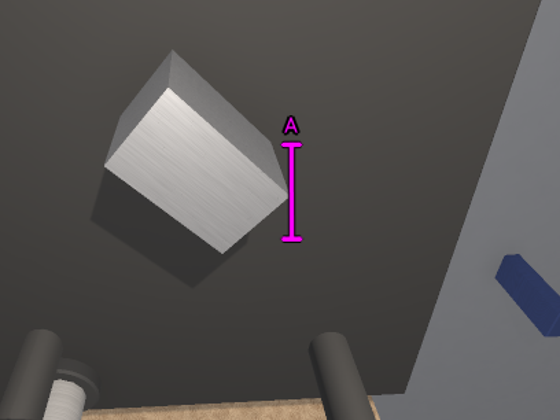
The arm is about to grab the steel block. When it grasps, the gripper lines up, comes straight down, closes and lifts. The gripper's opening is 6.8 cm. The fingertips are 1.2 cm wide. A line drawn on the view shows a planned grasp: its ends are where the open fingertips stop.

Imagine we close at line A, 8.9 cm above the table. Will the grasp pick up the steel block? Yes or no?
No
